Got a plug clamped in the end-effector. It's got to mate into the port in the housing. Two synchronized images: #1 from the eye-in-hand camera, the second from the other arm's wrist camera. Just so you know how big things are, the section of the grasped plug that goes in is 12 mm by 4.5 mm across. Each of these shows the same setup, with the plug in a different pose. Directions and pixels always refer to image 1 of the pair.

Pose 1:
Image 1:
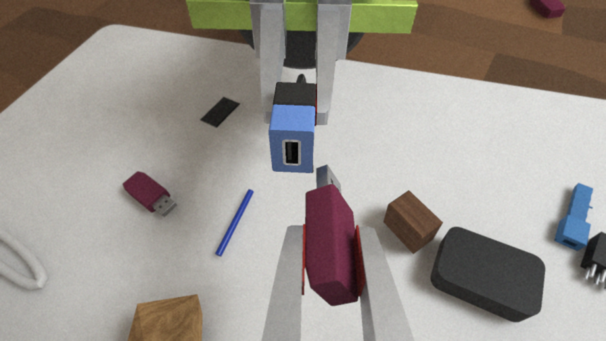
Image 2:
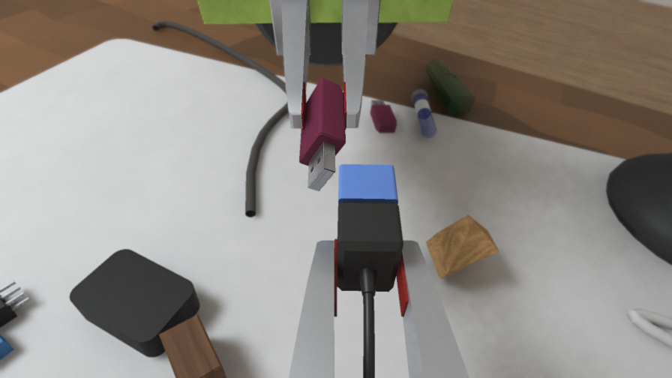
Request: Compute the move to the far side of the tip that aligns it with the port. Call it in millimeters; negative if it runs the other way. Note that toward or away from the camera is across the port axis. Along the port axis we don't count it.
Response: -3.1
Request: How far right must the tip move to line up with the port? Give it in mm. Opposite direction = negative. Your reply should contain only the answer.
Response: -13.9
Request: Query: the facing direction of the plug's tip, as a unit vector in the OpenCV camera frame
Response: [0.02, -0.72, 0.70]
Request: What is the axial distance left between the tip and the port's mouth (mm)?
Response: 7.7 mm

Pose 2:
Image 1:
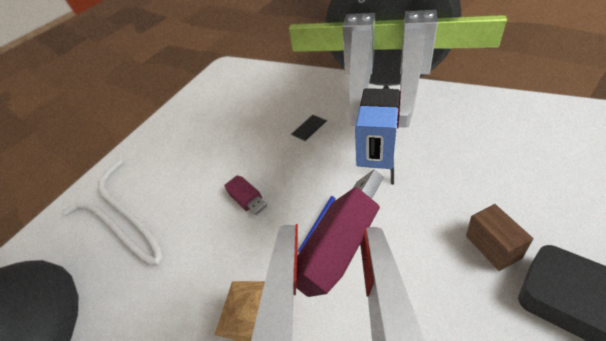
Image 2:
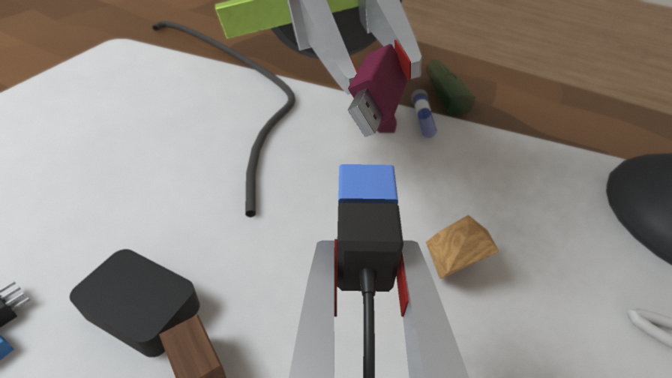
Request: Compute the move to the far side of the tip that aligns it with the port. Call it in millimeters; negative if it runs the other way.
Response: 8.2
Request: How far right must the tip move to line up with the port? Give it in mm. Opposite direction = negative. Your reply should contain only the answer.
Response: 0.0
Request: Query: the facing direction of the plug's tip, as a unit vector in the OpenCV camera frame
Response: [0.52, -0.67, 0.53]
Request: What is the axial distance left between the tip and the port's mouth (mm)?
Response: 24.5 mm

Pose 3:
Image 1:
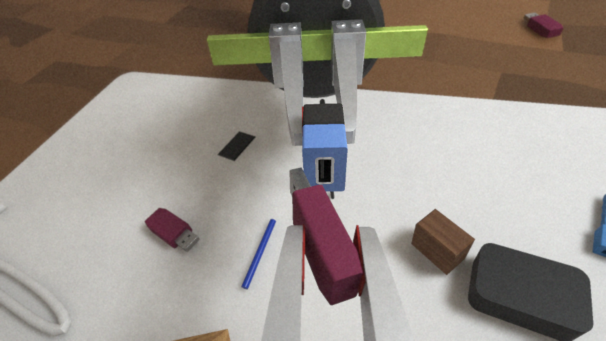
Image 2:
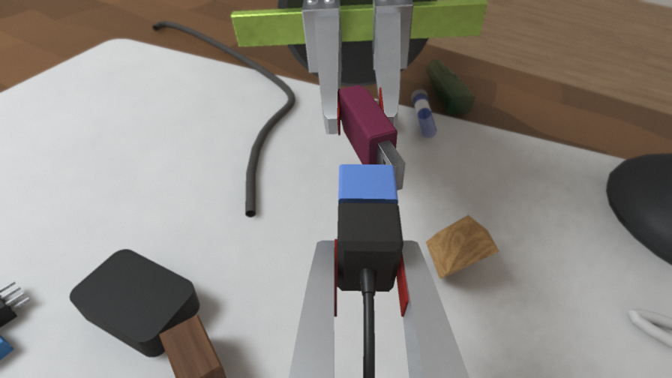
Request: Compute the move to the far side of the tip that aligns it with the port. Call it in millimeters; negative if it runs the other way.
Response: 0.6
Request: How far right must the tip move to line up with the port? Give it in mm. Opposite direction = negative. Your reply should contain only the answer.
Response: 10.7
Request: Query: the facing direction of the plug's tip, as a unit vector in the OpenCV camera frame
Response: [-0.33, -0.66, 0.67]
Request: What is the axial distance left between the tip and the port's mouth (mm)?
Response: 5.1 mm

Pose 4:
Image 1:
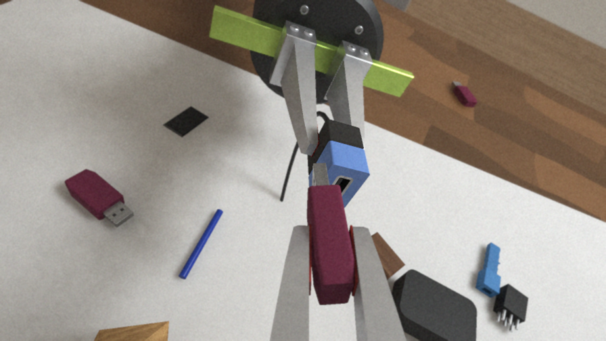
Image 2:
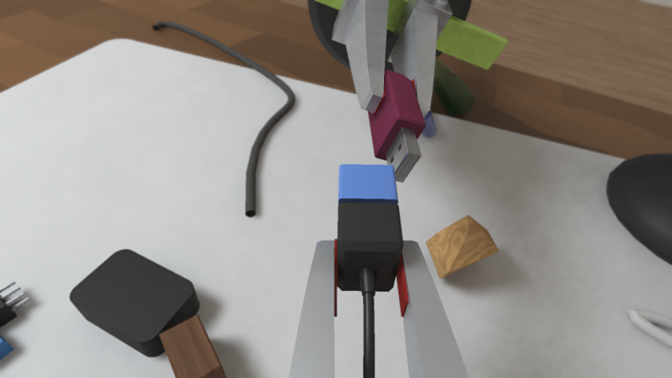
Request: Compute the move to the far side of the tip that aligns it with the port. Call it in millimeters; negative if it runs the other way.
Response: 12.5
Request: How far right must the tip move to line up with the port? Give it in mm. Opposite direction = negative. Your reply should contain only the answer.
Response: 6.8
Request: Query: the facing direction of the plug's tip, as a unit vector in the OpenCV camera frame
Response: [-0.07, -0.74, 0.66]
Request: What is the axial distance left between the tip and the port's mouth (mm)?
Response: 2.7 mm
